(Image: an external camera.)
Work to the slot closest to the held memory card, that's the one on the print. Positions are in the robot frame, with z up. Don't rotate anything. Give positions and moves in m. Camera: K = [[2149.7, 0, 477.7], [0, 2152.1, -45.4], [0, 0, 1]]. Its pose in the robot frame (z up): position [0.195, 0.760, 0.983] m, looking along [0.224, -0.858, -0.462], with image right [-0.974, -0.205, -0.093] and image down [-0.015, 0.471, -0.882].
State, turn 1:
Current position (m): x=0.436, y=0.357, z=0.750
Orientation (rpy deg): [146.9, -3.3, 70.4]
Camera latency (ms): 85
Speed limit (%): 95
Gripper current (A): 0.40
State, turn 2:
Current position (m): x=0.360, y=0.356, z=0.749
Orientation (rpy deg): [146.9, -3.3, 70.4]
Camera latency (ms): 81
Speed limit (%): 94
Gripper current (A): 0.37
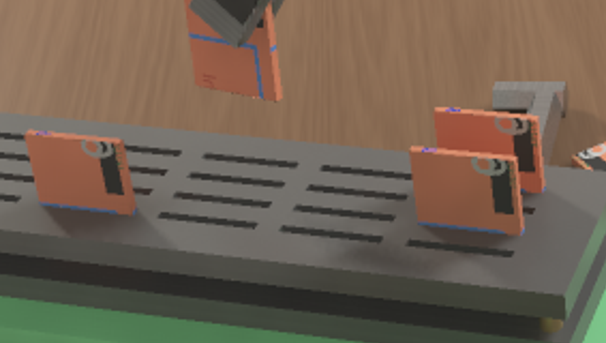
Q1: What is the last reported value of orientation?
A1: [146.9, -3.3, 70.4]
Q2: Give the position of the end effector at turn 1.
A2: x=0.436, y=0.357, z=0.750
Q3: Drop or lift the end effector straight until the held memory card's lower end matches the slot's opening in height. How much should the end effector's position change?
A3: x=0.000, y=0.000, z=-0.019
